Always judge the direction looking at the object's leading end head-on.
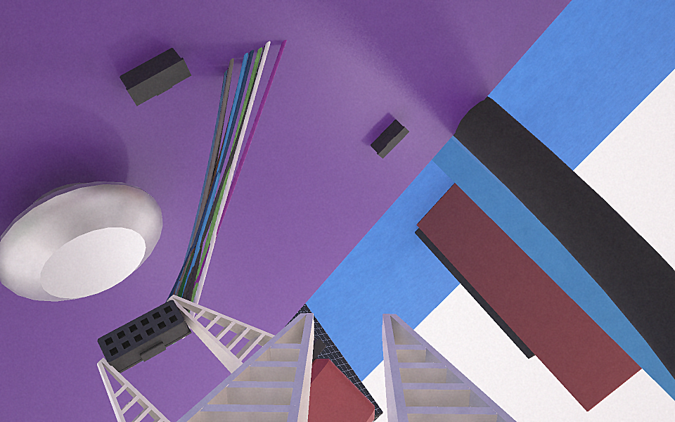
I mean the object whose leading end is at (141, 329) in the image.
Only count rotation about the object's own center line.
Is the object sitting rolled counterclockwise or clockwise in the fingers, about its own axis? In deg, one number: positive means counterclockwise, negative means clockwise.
-18.7
